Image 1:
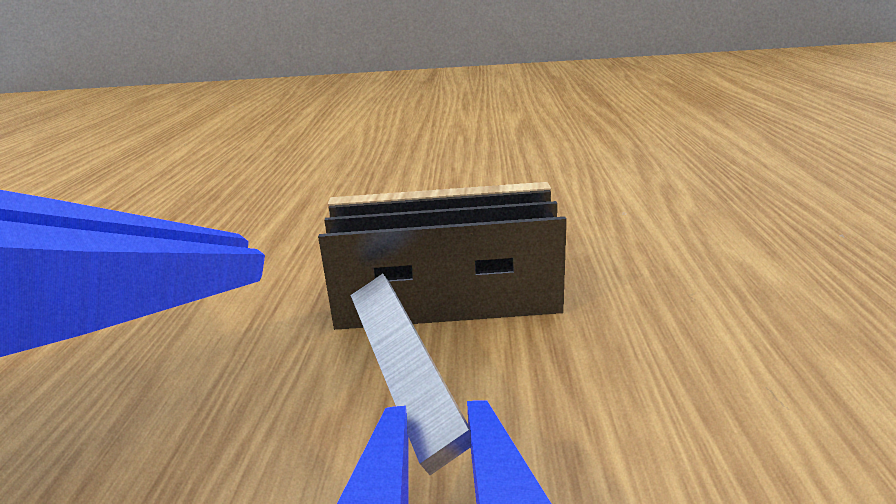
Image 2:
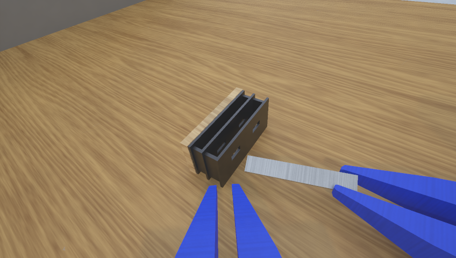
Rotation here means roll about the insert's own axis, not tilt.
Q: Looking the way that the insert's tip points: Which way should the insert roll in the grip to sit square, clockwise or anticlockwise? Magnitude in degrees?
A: 25° clockwise
